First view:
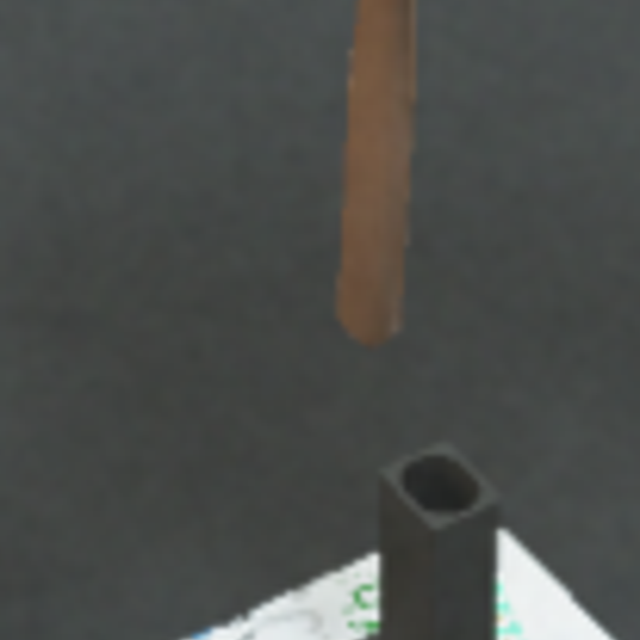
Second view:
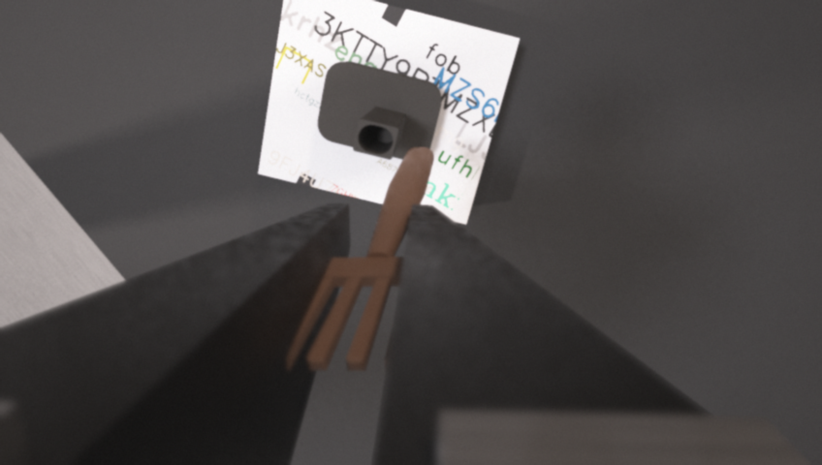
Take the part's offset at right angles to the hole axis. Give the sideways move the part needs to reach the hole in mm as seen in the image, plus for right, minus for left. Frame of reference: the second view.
-21.1 mm
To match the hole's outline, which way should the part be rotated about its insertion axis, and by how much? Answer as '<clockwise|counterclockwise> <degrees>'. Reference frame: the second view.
clockwise 16
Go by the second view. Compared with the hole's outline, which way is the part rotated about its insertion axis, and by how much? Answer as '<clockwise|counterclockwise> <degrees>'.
counterclockwise 16
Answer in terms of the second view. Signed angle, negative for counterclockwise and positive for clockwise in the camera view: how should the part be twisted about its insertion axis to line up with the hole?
16°
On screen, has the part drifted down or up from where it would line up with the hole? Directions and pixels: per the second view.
Down
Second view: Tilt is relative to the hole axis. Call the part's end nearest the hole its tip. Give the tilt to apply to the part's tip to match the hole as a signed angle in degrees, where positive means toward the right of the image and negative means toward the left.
-3°
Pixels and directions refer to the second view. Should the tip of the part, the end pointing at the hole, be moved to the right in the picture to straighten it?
No
